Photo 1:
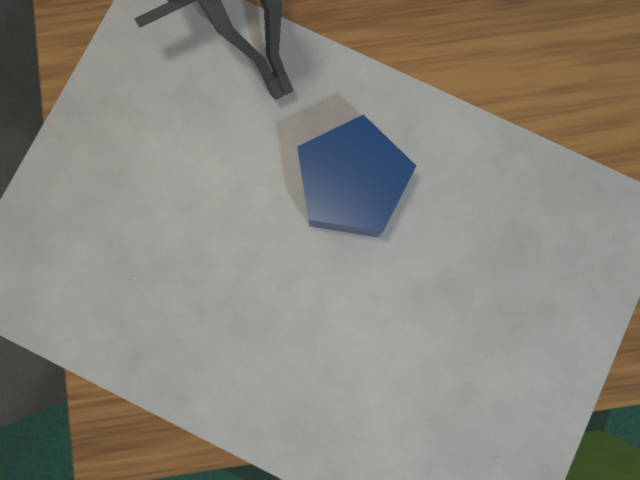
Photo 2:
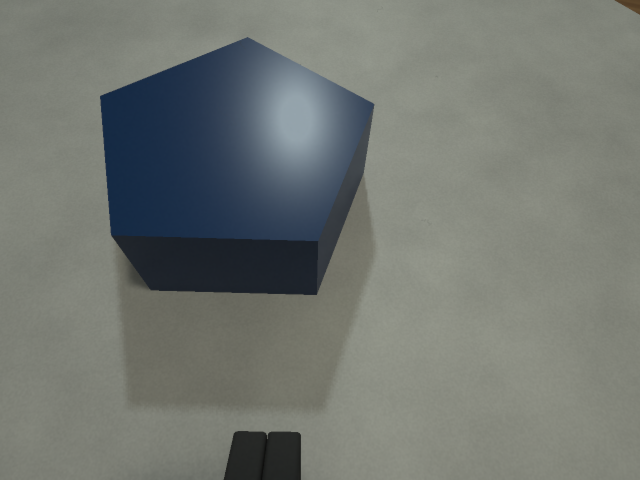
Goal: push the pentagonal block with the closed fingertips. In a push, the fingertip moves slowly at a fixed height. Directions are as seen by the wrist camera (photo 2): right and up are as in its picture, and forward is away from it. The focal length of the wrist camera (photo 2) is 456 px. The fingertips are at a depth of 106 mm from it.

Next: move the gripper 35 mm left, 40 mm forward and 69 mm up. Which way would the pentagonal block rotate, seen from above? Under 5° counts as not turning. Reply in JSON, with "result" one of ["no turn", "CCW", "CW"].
{"result": "CW"}

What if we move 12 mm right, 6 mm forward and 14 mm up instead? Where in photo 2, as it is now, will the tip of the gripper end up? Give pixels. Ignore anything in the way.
(320, 392)
